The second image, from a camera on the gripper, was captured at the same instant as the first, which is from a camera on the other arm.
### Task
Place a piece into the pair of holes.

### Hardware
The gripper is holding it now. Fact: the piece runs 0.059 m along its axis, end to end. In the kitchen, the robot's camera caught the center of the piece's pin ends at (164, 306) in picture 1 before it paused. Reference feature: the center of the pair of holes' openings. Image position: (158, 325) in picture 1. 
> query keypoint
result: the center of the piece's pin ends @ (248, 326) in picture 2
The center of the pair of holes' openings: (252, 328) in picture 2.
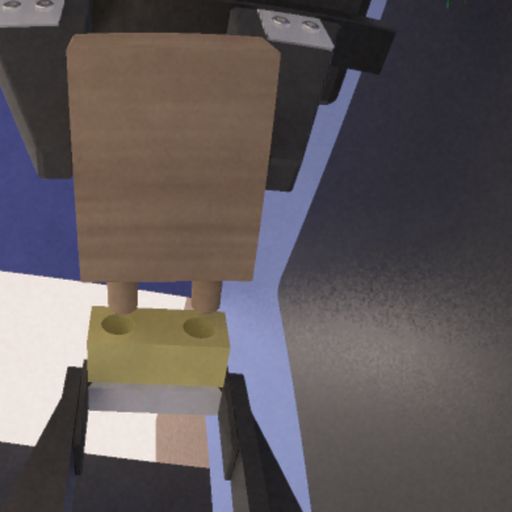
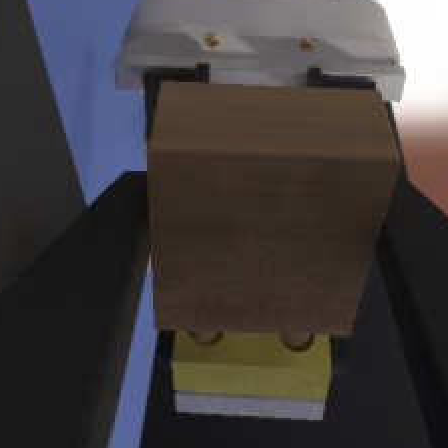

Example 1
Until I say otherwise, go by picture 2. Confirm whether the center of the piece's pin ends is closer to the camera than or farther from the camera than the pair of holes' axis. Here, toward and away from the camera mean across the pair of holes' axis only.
closer
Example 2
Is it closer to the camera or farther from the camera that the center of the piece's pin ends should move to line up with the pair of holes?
farther
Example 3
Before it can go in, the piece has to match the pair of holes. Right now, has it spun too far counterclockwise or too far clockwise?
counterclockwise
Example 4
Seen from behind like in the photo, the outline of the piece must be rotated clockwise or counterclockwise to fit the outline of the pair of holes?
clockwise
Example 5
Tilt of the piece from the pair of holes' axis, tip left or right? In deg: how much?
left, 2.3°
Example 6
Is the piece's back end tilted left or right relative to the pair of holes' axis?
right
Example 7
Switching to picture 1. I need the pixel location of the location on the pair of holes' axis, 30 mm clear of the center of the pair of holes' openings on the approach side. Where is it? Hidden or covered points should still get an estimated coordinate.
(168, 208)
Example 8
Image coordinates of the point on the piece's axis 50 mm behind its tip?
(170, 87)
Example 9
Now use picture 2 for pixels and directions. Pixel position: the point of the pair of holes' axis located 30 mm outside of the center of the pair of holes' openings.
(256, 241)
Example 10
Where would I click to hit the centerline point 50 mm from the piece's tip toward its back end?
(267, 158)
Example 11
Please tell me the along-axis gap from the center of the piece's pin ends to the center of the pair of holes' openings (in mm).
4.3 mm
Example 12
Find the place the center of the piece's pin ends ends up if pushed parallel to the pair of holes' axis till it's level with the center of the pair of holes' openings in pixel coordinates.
(247, 337)
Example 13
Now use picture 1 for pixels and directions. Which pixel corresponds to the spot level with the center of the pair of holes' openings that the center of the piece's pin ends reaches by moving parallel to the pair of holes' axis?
(163, 321)
